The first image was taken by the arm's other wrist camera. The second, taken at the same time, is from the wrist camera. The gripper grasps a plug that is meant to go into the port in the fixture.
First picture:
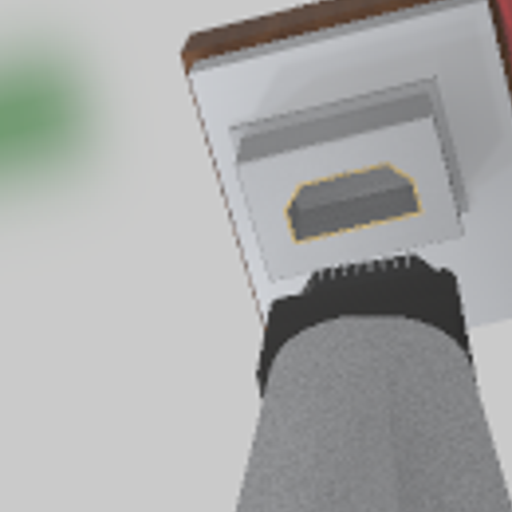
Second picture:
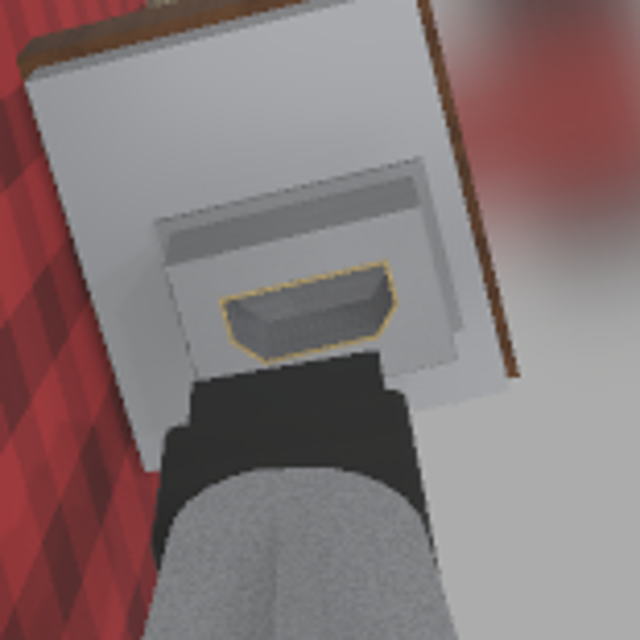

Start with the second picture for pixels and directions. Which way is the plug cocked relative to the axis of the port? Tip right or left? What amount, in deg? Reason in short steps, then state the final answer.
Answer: Tip at [292, 398]
10 mm back along its center line: [294, 448]
If it were straight, that would be at [292, 442]
The difference has a component of 1.5 px right
At about 8.97 px/mm, that's 1.5 / 8.97 = 0.2 mm
Its tail end leans asin(0.2 / 10) = 1° that way, so its tip points left
So: Left, 1°

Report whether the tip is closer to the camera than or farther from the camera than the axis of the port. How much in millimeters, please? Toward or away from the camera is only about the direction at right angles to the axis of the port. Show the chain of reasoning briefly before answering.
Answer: The second picture: tip at [292, 398], port at [312, 315]
The first picture: tip at [369, 290], port at [350, 201]
Let g be the gap along the axis, d the offset away from the second picture's camera, and s the offset to the right in the second picture
s ≈ -2.8 mm
In the second picture it looks 9.6 mm out along the axis: 0.42 g + 0.91 d + 0.02 s = 9.6
In the first picture it looks 13.3 mm out along the axis: 0.42 g - 0.91 d + 0.02 s = 13.3
Solving: g = 27.4 mm, d = -2.0 mm
So: Closer, 2.0 mm

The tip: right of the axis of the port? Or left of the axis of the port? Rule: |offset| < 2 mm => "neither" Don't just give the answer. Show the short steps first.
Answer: Tip at [292, 398], port at [312, 315]
Gap along the axis ≈ 27.2 mm
Pushed straight in, it lands at [291, 302]
Its miss has a component of 20.1 px left
Scale that way ≈ 7.23 px/mm
Offset = 20.1 / 7.23 = 2.8 mm
So: Left

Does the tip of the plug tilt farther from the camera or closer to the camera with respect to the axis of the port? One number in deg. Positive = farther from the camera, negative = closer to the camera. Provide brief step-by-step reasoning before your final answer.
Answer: If it were straight, the plug would be seen about 28° from end-on
It's seen about 33° from end-on
Its tail end leans 33 - 28 = 5° farther from the camera, so its tip points closer to the camera
So: -5
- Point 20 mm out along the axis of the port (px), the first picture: [351, 255]
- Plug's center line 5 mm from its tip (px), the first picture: [369, 305]
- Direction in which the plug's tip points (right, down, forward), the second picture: [0.00, -0.29, 0.96]
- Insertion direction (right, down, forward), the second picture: [0.02, -0.22, 0.98]
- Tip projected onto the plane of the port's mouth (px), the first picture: [366, 211]

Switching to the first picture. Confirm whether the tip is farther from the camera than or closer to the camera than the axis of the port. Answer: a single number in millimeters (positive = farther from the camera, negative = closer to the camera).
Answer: +2.0

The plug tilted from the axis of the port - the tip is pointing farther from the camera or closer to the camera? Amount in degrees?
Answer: Farther, 4°

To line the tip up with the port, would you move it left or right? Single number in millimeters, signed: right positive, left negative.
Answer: -2.8

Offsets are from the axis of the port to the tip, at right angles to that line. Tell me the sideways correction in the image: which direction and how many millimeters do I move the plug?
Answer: Left, 2.8 mm
